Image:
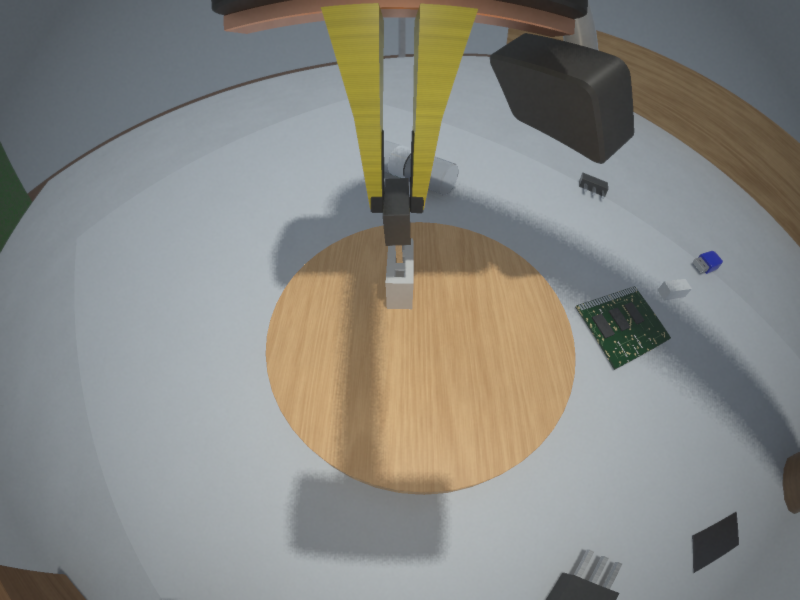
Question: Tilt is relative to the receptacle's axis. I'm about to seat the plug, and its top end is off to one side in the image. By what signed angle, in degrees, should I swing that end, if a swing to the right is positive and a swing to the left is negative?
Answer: 2.7°
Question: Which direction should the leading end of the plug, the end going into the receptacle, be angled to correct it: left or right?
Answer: left
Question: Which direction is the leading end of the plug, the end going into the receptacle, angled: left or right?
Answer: right
